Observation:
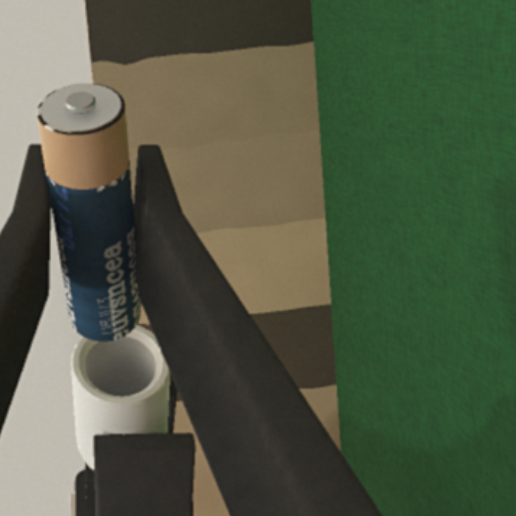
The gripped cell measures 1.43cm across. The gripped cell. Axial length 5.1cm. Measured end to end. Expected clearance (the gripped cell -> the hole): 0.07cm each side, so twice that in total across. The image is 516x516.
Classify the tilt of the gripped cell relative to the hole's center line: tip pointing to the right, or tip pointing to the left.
Right
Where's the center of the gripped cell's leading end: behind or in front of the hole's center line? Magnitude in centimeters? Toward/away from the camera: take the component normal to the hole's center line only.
In front, 0.63 cm
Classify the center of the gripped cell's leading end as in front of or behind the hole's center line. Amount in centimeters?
In front, 0.63 cm
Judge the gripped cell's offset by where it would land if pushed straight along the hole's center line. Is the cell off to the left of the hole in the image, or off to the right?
It's off to the left.
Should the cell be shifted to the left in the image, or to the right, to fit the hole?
It should be shifted to the right.
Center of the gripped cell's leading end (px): (104,312)
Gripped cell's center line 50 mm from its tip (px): (80,106)
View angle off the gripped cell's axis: 40°
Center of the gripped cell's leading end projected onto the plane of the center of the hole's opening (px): (106,385)
